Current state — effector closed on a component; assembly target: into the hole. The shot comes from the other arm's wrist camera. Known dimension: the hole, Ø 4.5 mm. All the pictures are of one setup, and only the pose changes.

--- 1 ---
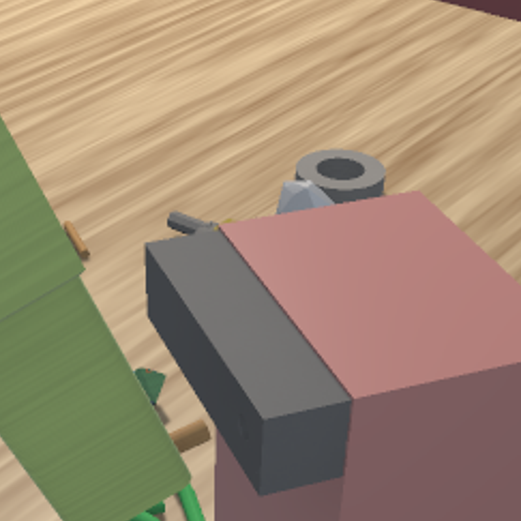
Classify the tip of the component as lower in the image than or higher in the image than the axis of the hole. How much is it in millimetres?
higher, 1.0 mm
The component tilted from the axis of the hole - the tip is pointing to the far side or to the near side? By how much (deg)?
near side, 1 degree
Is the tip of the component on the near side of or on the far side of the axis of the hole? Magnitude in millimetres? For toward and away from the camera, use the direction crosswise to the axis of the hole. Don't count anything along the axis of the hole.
far side, 0.6 mm
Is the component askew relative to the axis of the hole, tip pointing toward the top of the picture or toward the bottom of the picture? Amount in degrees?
up, 11 degrees
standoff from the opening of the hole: 6.9 mm

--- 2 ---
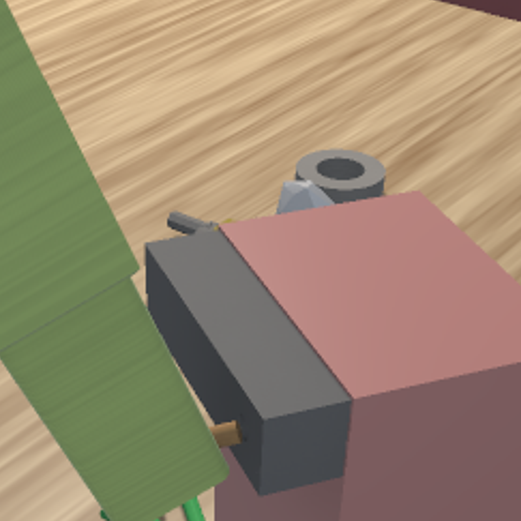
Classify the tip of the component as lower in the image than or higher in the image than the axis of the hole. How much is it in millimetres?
lower, 0.6 mm
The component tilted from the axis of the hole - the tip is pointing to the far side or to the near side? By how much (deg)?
near side, 30 degrees
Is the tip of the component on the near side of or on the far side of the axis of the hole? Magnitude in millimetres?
near side, 0.9 mm
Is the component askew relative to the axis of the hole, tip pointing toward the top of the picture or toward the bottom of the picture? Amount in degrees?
up, 1 degree
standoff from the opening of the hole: 1.2 mm

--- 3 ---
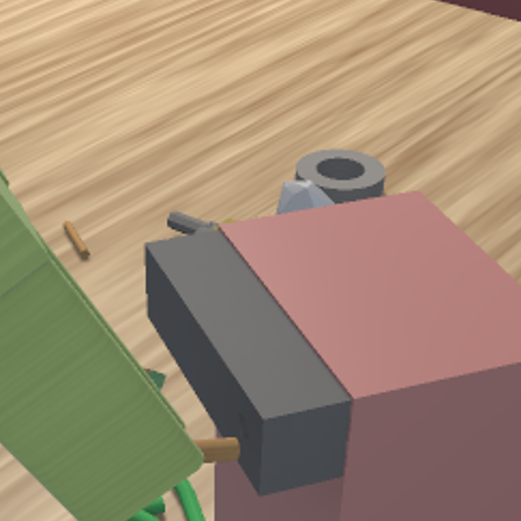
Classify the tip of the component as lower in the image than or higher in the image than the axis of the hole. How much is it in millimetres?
lower, 3.5 mm
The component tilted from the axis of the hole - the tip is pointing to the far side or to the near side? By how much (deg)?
far side, 8 degrees
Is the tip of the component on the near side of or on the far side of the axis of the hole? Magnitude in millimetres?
near side, 5.8 mm
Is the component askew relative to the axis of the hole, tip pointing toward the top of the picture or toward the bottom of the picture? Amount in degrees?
down, 8 degrees
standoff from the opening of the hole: 4.3 mm

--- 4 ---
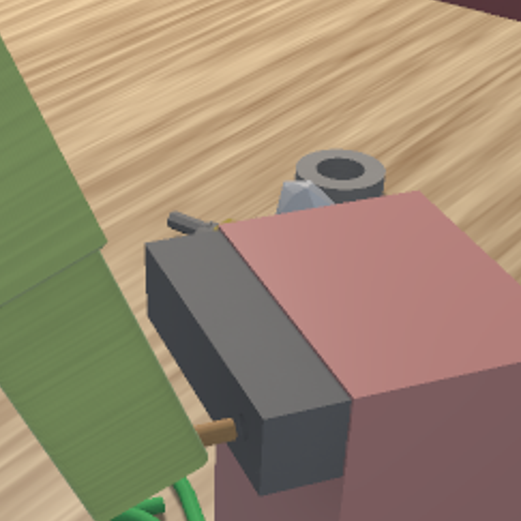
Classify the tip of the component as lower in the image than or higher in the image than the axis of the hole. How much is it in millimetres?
higher, 0.1 mm
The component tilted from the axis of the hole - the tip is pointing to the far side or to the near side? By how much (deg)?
0 degrees
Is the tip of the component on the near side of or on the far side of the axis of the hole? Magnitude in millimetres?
near side, 0.1 mm
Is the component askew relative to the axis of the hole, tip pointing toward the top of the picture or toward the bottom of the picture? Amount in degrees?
0 degrees
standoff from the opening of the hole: 2.1 mm

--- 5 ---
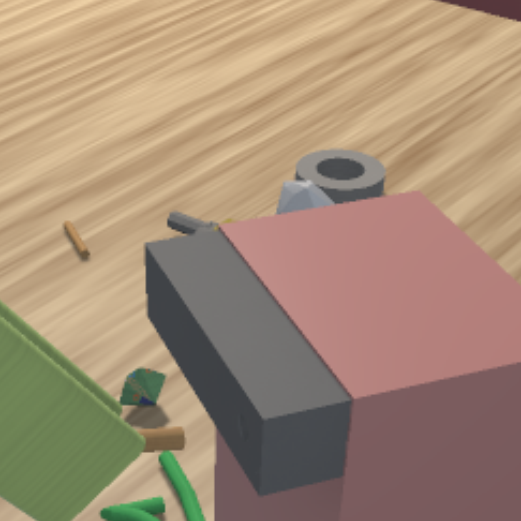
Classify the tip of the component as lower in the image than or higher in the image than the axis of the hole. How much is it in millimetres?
higher, 0.5 mm
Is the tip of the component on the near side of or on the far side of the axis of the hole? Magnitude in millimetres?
far side, 1.4 mm
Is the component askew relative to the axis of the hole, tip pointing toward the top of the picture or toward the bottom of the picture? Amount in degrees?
down, 8 degrees
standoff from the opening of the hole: 11.3 mm

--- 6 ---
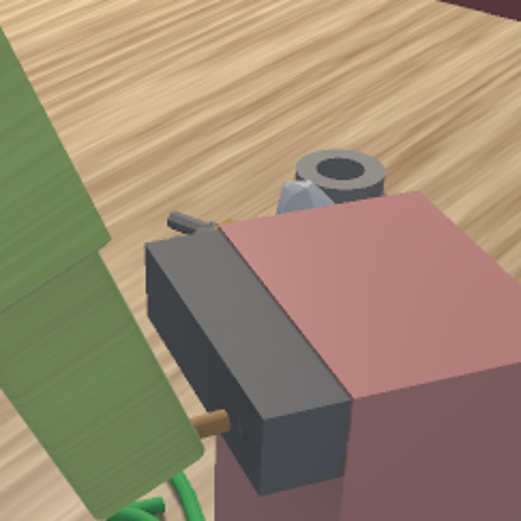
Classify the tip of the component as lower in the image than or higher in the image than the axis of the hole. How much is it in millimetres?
higher, 1.9 mm
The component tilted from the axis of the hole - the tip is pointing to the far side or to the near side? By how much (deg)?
far side, 3 degrees
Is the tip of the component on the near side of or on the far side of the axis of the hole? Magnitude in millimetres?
far side, 2.2 mm
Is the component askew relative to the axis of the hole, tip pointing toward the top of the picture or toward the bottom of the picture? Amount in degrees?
up, 3 degrees
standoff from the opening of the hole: 2.3 mm

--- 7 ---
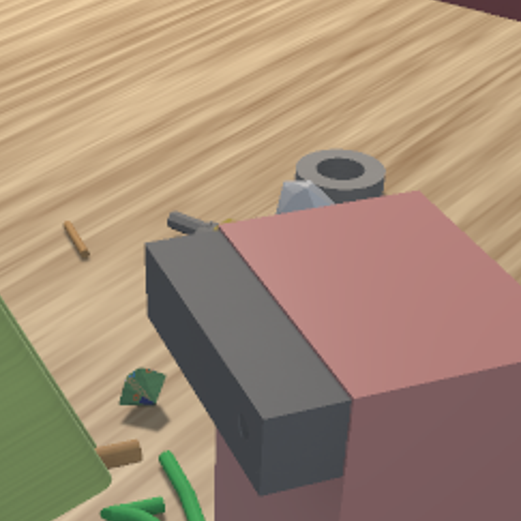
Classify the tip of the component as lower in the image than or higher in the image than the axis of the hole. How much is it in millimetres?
0.0 mm
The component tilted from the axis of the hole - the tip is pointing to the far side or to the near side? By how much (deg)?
0 degrees
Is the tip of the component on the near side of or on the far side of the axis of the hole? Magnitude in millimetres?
0.0 mm
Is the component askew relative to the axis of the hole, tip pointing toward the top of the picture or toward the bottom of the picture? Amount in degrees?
0 degrees
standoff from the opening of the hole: 19.9 mm

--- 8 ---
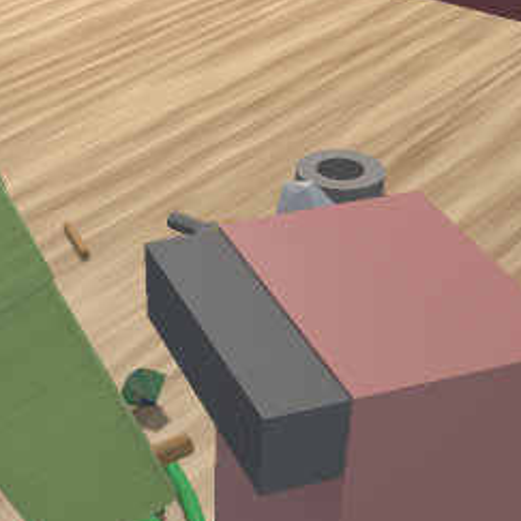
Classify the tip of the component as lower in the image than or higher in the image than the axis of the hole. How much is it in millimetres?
lower, 0.6 mm
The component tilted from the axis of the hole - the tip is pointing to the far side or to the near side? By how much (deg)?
far side, 12 degrees
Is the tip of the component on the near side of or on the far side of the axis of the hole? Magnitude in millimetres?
near side, 4.1 mm
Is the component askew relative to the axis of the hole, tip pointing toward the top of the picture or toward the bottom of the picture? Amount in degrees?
up, 9 degrees
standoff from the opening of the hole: 12.0 mm
